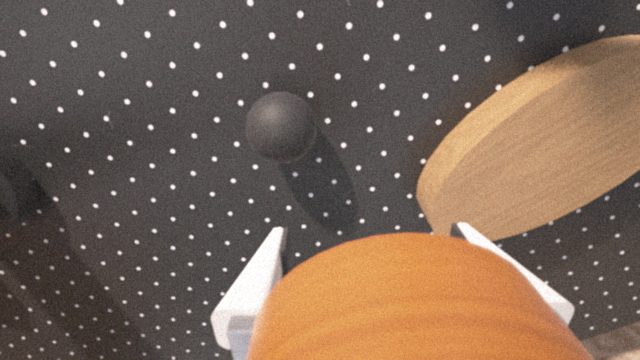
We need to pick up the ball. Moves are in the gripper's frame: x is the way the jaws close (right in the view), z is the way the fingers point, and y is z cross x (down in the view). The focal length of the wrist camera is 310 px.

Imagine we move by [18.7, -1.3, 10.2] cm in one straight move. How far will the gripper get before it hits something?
About 13.7 cm

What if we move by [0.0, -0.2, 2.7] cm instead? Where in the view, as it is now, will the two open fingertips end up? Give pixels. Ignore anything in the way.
[294, 202] and [429, 198]

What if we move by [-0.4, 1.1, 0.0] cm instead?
[283, 258] and [436, 255]

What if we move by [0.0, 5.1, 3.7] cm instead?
[302, 269] and [413, 266]
